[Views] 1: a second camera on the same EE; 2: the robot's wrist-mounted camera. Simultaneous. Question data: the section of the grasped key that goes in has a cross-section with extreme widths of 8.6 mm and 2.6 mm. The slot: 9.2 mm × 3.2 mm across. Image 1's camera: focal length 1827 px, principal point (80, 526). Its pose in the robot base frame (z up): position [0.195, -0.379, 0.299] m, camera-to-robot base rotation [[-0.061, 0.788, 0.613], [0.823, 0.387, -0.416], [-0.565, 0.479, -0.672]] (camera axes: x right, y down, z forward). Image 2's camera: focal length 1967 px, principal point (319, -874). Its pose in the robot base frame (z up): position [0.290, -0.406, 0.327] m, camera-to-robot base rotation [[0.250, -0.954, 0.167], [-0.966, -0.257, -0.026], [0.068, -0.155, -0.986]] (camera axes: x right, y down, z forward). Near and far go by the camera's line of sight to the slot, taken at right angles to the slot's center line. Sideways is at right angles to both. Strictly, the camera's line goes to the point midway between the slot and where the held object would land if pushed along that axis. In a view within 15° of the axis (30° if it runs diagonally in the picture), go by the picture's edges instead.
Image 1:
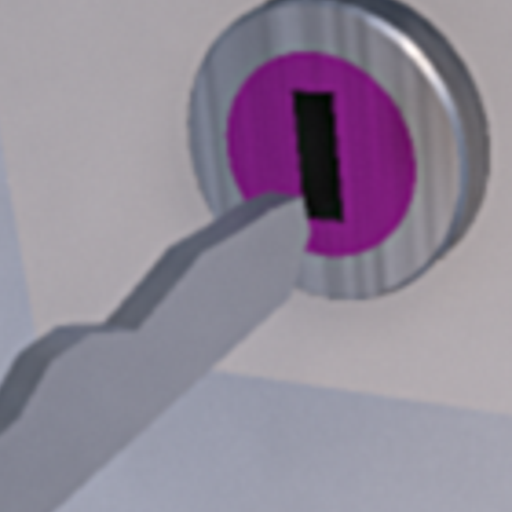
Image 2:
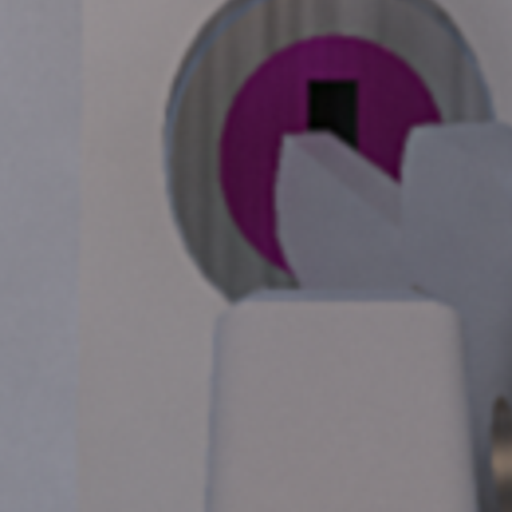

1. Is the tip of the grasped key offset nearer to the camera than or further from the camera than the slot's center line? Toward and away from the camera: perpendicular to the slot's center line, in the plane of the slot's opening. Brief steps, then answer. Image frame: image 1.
Image 1: leading end at (289, 212), slot at (318, 156)
Image 2: leading end at (298, 207), slot at (333, 156)
Let g be the gap along the axis, d the offset away from image 1's camera, and s the offset downward in image 1
s ≈ 1.8 mm
In image 1 it looks 3.4 mm out along the axis: 0.57 g + 0.82 d - 0.01 s = 3.4
In image 2 it looks -2.6 mm across the axis (right is positive): 0.92 d - 0.38 s = -2.6
Solving: g = 9.0 mm, d = -2.1 mm
Answer: Nearer
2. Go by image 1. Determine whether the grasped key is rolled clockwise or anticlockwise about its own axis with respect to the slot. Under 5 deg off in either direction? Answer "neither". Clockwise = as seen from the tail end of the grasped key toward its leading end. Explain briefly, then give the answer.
Across its leading end, its midline runs from (285, 194) to (293, 229)
Matched to the slot, that would run from (285, 194) to (293, 229)
So it's rolled about 0°
Answer: neither
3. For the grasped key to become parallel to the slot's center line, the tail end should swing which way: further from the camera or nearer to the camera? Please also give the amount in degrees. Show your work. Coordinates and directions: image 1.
Leading end at (289, 212)
20 mm back along its center line: (90, 385)
If it were straight, that would be at (116, 341)
The difference has a component of 52.8 px further from the camera
At about 12.57 px/mm, that's 52.8 / 12.57 = 4.2 mm
Its tail end leans asin(4.2 / 20) = 12° that way, so its leading end points nearer to the camera
Answer: 12 deg nearer
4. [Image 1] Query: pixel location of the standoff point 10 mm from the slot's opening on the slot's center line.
(244, 210)
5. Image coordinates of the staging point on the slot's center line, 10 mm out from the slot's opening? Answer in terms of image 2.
(345, 218)
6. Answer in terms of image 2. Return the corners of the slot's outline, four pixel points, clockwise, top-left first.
(307, 79), (358, 78), (358, 234), (307, 236)
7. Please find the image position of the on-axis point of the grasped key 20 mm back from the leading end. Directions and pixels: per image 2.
(376, 283)
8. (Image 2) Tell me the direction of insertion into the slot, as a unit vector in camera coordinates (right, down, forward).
[-0.07, 0.15, 0.99]
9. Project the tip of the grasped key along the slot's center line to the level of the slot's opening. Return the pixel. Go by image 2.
(290, 152)
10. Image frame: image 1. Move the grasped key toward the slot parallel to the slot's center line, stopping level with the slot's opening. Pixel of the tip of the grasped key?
(354, 163)
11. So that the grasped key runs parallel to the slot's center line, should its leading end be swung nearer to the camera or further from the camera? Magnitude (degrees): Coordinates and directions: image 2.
8 deg nearer
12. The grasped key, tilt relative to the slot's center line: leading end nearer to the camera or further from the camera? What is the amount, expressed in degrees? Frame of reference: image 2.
8 deg further
